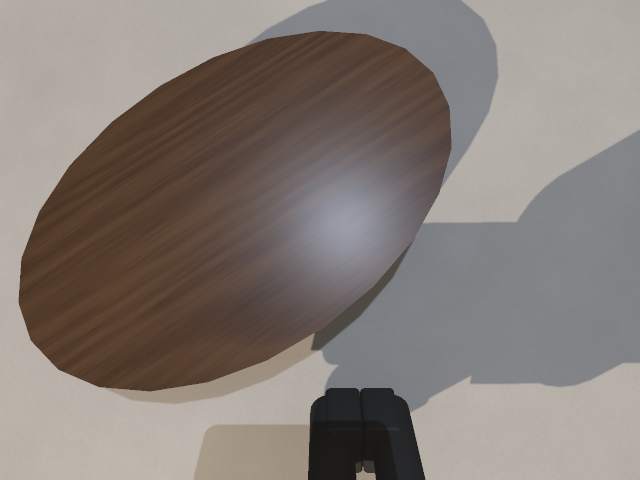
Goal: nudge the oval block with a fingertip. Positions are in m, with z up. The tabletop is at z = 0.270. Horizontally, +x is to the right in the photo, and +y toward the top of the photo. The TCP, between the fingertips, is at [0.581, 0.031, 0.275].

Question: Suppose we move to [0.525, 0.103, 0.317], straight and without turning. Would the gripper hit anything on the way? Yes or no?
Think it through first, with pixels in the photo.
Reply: Path of the gripper's tip: [359, 408] to [139, 138]
Height above the table: 0.005 m to 0.047 m
After 0.019 m, a finger hits the oval block at [290, 344].
Answer: Yes
